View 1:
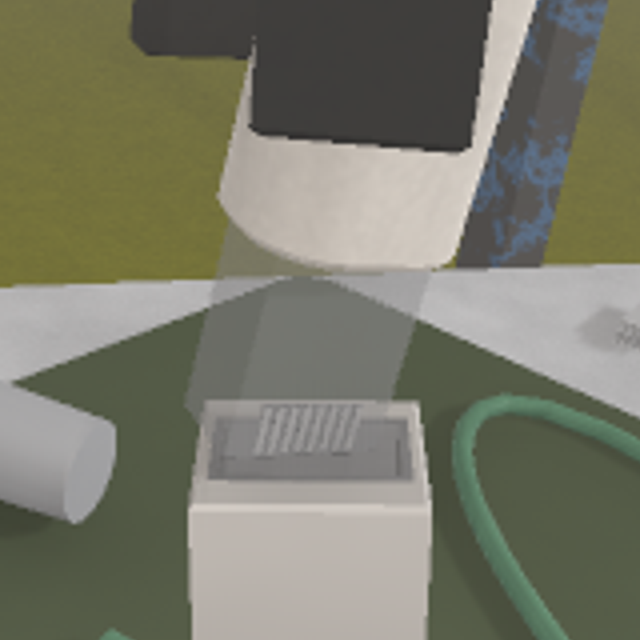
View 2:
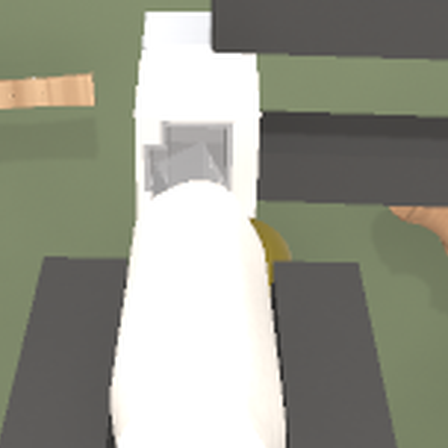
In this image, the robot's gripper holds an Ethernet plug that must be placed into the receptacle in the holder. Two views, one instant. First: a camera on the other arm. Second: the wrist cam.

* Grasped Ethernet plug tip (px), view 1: x=279, y=431
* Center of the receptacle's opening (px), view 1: x=310, y=448
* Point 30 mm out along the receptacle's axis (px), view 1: x=315, y=8
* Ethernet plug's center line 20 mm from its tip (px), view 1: x=355, y=157
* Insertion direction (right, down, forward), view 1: [-0.01, 0.88, 0.47]
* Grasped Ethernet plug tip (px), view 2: x=200, y=190
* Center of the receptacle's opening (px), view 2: x=196, y=168
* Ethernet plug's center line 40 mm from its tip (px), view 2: x=199, y=366
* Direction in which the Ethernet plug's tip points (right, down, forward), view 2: [0.01, -0.30, 0.95]
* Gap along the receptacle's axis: 1.7 mm
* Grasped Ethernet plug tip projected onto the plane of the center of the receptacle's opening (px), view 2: x=200, y=182
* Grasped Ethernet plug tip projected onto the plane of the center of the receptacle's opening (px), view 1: x=279, y=452
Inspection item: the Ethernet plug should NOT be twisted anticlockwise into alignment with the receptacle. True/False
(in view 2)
True
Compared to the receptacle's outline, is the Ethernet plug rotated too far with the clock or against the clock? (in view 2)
against
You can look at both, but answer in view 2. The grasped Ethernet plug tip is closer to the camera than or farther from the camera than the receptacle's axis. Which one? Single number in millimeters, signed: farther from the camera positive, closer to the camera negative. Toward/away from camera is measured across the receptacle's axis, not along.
2.2
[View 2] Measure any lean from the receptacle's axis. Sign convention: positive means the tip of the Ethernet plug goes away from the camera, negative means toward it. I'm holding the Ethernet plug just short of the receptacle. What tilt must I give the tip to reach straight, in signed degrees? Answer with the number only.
-14
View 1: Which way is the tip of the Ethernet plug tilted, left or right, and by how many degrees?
Left, 14 degrees
